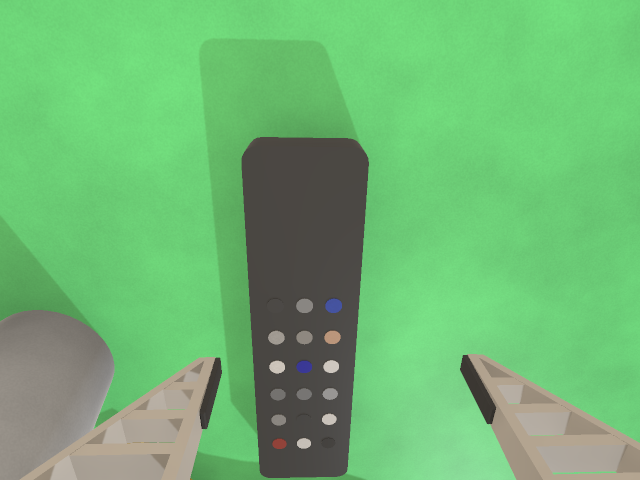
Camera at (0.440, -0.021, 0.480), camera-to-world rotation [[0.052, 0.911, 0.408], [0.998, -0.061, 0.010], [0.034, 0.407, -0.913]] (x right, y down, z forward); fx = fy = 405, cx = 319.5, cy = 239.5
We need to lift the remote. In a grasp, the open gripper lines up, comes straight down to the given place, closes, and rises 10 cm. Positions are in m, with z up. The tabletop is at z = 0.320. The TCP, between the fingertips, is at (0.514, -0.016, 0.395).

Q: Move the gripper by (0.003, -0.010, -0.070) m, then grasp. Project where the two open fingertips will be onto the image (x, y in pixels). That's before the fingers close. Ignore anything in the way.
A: (230, 257) and (380, 257)

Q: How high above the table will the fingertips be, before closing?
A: 0.005 m

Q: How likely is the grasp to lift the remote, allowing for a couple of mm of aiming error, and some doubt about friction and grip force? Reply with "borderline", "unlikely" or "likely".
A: likely

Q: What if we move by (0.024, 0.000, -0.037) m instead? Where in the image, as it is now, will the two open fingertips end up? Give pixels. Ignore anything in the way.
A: (250, 345) and (420, 344)

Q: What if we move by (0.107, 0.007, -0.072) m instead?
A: (289, 428) and (408, 425)

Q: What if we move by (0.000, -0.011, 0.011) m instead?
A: (169, 397) and (433, 393)
